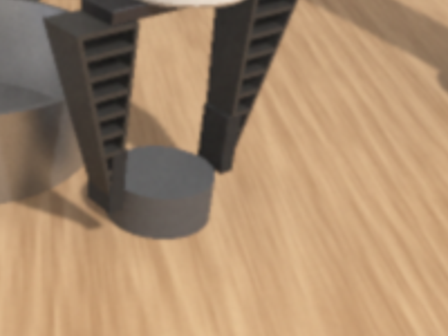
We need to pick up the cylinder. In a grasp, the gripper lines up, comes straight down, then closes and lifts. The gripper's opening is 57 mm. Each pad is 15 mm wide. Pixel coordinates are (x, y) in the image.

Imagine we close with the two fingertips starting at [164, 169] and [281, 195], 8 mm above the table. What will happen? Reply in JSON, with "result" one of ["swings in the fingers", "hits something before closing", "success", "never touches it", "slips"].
{"result": "hits something before closing"}
